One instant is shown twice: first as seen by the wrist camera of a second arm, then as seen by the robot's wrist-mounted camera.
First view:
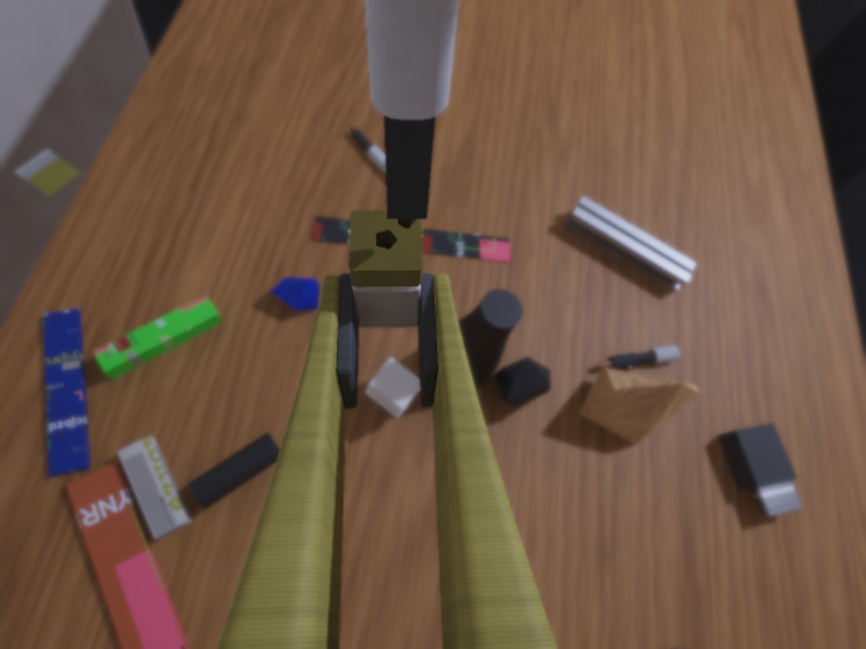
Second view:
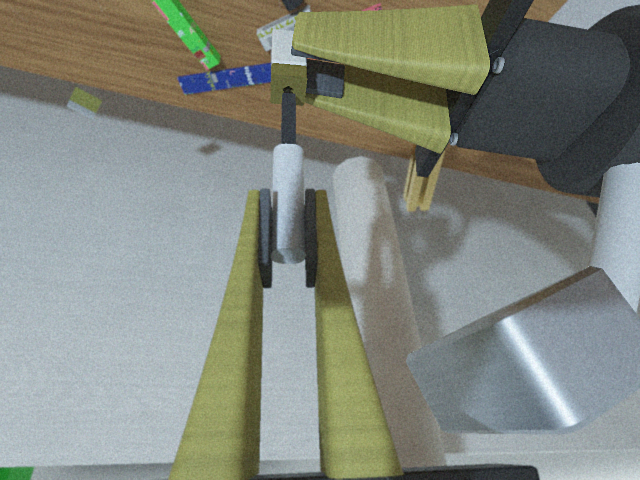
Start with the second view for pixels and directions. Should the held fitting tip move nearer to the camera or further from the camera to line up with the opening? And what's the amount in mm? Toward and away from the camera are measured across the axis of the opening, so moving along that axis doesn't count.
3 mm further
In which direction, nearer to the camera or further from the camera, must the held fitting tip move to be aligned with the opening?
Further
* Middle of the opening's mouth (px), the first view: (385, 239)
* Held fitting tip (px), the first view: (406, 225)
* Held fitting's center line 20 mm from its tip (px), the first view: (408, 135)
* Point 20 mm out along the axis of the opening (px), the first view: (382, 158)
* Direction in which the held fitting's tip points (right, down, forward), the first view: [-0.06, 0.40, 0.91]
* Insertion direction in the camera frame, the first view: [-0.06, 0.40, 0.92]
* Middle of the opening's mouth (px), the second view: (288, 90)
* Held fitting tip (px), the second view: (288, 90)
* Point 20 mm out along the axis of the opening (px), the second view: (288, 134)
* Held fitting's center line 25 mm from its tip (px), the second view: (288, 149)
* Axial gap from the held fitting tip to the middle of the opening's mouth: 4 mm
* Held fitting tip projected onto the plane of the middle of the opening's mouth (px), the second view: (288, 82)
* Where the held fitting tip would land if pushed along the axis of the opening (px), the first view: (406, 238)
